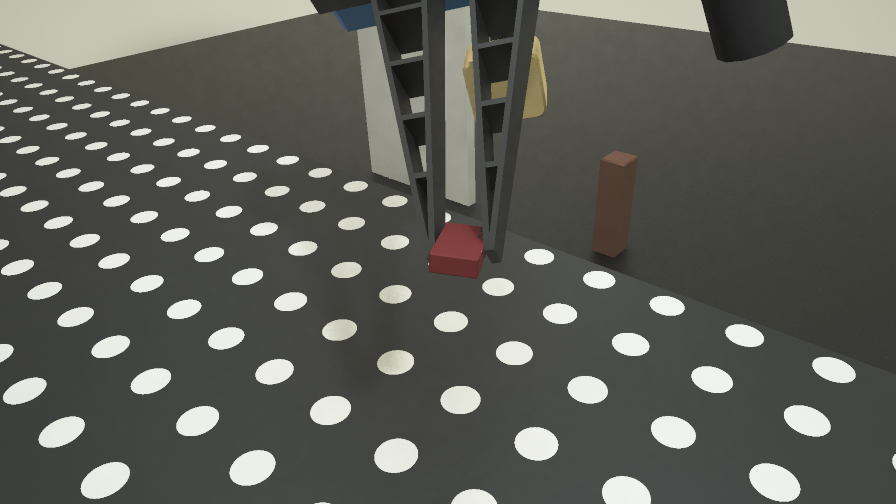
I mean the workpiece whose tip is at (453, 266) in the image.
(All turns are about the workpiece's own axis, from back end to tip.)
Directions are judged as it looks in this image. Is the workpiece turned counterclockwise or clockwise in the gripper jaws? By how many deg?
Clockwise, 16 deg

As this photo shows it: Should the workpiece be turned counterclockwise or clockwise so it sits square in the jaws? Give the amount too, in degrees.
Counterclockwise, 16 deg

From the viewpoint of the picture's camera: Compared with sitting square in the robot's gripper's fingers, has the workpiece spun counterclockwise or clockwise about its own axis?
Clockwise
